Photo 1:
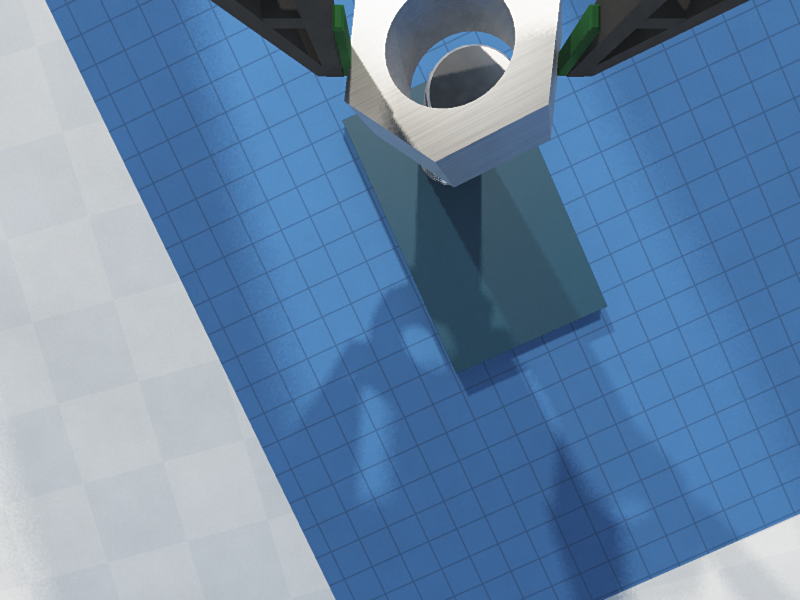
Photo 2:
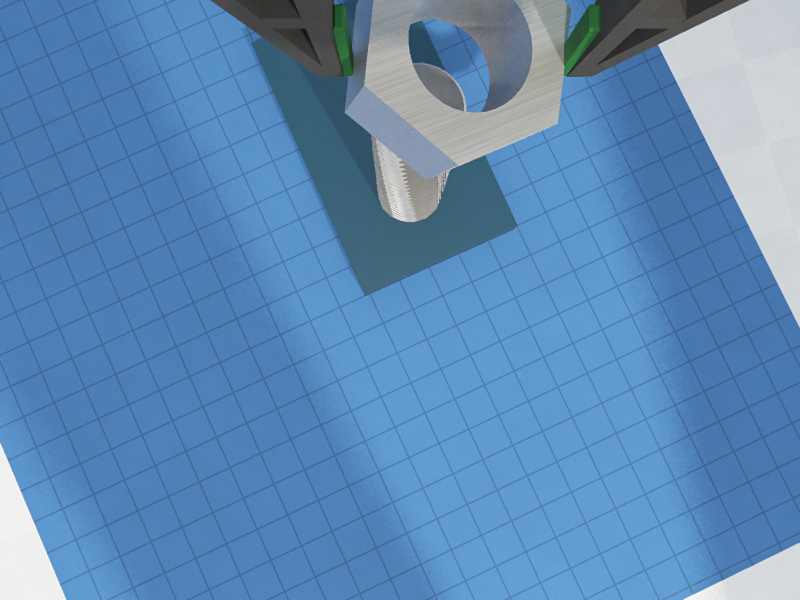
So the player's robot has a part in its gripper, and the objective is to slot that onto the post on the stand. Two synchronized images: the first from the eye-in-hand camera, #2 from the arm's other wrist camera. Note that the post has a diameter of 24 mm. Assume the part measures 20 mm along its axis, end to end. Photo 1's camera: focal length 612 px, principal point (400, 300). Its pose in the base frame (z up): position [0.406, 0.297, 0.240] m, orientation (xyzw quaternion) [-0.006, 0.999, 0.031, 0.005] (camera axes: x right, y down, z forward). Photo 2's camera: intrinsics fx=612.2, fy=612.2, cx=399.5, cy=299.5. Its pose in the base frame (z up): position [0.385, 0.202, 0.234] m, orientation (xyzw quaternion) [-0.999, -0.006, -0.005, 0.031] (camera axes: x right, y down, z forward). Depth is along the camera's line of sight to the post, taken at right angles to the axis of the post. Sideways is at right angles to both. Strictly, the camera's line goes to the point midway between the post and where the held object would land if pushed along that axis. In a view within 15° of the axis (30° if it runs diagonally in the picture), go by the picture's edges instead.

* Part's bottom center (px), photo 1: (465, 86)
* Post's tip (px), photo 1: (475, 92)
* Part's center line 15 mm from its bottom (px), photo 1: (453, 56)
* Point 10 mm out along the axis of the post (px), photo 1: (480, 80)
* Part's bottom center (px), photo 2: (437, 77)
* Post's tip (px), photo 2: (418, 109)
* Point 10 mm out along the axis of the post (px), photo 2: (420, 92)
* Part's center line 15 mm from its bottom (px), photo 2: (461, 54)
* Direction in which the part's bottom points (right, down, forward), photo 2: [-0.26, -0.06, 0.96]
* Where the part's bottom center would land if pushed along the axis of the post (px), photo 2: (433, 100)
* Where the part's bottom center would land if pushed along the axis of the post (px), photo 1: (460, 101)

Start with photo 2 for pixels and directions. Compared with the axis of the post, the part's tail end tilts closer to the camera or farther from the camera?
Closer

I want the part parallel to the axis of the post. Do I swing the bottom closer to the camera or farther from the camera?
Closer

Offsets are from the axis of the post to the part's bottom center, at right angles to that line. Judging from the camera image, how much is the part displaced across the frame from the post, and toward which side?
3 mm toward the right

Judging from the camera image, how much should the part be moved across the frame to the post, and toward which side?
3 mm toward the left

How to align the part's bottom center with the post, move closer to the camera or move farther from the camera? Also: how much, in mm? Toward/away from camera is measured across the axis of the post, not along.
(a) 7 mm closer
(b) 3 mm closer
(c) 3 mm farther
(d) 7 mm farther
b

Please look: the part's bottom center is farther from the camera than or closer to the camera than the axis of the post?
Farther

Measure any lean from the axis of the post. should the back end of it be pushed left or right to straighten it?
left

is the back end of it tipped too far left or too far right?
right
